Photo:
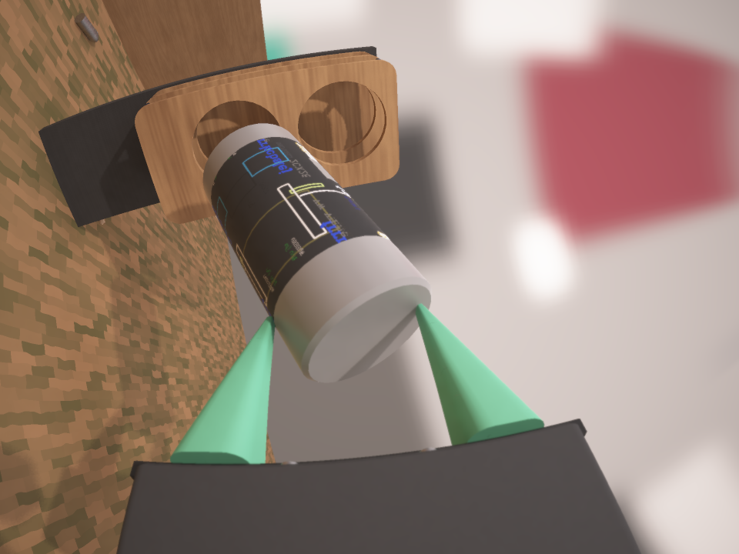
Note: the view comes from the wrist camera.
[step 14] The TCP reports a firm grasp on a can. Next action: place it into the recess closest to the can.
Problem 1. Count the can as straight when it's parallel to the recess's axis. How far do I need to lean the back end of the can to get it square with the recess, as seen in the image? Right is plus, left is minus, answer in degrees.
-19°
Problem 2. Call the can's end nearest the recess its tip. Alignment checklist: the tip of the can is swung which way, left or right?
left
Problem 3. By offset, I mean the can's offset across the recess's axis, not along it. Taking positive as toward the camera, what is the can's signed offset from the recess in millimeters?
+3.5 mm
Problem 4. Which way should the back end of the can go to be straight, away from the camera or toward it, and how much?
Toward the camera, 10 degrees.
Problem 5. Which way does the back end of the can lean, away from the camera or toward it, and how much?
Away from the camera, 10 degrees.
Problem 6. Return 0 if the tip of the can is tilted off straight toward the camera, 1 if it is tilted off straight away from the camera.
0
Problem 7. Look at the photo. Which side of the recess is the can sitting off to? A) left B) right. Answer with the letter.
B
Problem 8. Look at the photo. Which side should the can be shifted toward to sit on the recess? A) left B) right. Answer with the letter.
A
